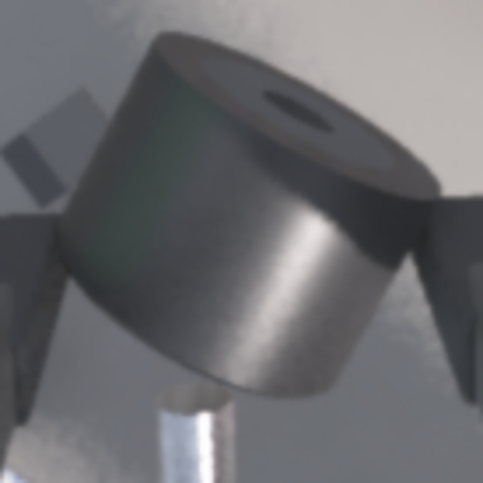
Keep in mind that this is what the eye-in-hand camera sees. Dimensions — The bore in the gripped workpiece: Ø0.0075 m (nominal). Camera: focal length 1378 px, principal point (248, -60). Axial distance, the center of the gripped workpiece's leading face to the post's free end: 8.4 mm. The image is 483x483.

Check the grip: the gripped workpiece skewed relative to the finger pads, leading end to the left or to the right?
Left

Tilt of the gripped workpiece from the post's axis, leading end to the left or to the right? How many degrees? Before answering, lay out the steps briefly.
Leading end at (194, 304)
20 mm back along its center line: (294, 118)
If it were straight, that would be at (184, 93)
The difference has a component of 108.2 px to the right
At about 10.89 px/mm, that's 108.2 / 10.89 = 9.9 mm
Its tail end leans asin(9.9 / 20) = 30° that way, so its leading end points to the left
Answer: Left, 30°

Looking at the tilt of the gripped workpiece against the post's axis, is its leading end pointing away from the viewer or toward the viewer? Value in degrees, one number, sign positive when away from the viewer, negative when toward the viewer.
3

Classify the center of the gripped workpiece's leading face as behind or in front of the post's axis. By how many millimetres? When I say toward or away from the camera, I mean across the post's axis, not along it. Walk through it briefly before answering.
Leading end at (194, 304), post at (194, 398)
Gap along the axis ≈ 8.4 mm
Pushed straight on, it lands at (198, 390)
Its miss has a component of 8.1 px away from the viewer
Scale that way ≈ 4.66 px/mm
Offset = 8.1 / 4.66 = 1.7 mm
Answer: Behind, 1.7 mm

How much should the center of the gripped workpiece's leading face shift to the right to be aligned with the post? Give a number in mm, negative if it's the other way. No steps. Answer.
-0.4
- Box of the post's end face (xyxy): [155, 381, 232, 415]
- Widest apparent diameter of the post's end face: 77 px
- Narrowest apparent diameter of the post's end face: 34 px
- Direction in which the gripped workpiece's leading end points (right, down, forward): [-0.46, 0.88, 0.11]
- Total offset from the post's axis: 1.8 mm
